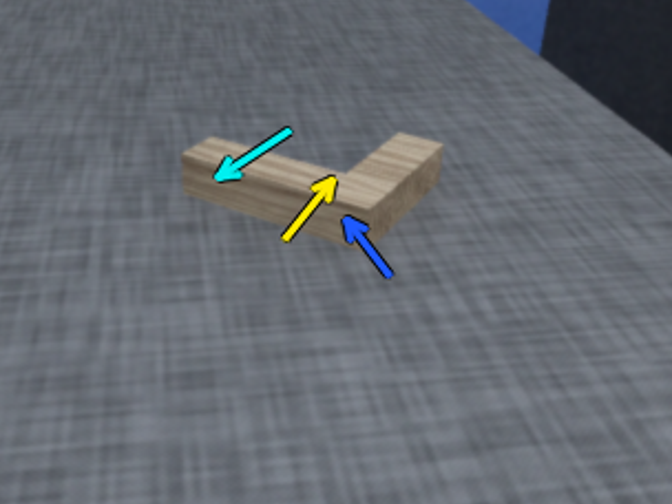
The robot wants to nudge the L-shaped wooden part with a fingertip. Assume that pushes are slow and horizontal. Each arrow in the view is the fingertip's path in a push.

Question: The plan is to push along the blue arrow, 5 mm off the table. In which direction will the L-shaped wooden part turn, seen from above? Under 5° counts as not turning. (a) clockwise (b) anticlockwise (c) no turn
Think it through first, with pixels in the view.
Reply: The push goes from (388, 274) to (347, 220).
In the view, it goes mostly up.
The center of mass is at (325, 186). Projected to the push's height, it's at (324, 195).
The push's line passes through the center of mass.
Pushing up, through the center of mass, slides it with almost no turn.
Answer: c
